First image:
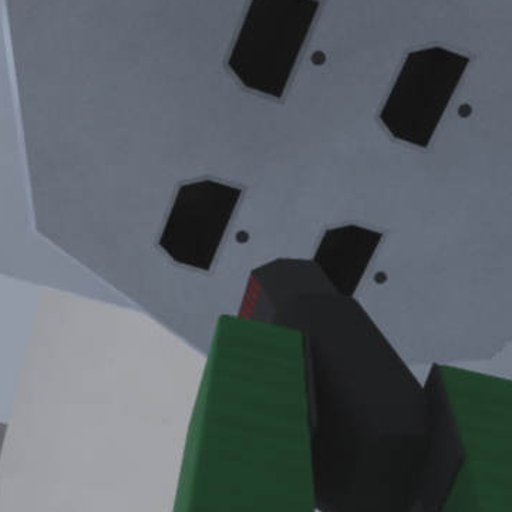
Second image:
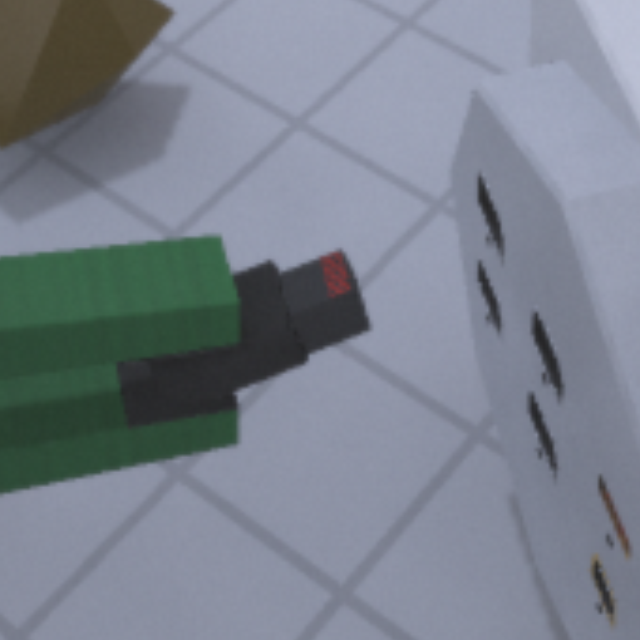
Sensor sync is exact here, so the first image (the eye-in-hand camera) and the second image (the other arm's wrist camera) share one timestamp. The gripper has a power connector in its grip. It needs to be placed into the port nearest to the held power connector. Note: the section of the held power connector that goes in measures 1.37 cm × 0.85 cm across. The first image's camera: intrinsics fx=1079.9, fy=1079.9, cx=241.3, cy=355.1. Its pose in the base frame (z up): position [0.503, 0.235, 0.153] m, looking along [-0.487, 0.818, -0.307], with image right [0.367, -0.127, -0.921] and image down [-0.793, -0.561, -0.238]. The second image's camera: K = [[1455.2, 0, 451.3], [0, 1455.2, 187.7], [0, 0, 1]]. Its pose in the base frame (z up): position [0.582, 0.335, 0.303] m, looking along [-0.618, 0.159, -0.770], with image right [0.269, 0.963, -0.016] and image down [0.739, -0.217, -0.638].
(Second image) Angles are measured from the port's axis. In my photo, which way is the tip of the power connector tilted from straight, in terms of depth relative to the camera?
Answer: Toward the camera
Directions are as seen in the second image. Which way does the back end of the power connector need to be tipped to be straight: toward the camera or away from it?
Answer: The back end needs to be tipped toward the camera.
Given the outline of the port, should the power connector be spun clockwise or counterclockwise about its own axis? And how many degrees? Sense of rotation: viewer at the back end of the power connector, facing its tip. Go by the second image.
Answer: 7° clockwise
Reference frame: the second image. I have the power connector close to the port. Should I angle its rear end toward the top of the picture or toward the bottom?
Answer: Top
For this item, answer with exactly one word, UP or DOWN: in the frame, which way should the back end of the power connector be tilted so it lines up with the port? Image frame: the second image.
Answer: UP
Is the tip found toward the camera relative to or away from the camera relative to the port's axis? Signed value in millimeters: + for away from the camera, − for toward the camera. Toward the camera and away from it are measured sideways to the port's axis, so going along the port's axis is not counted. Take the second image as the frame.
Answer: 3.9
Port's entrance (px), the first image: [197, 223]
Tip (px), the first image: [270, 302]
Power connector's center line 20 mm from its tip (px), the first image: [330, 395]
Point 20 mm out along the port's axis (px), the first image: [212, 289]
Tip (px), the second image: [355, 284]
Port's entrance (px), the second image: [490, 213]
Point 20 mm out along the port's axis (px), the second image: [373, 242]
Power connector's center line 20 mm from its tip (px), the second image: [242, 329]
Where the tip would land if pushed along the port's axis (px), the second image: [494, 249]
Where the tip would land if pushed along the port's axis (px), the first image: [245, 221]
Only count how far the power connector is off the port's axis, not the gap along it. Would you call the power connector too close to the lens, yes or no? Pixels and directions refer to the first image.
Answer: No
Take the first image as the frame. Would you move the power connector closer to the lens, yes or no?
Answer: Yes
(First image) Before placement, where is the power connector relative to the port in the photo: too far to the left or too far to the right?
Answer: It's too far to the right.
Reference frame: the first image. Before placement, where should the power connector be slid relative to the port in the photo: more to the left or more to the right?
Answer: It should be slid more to the left.
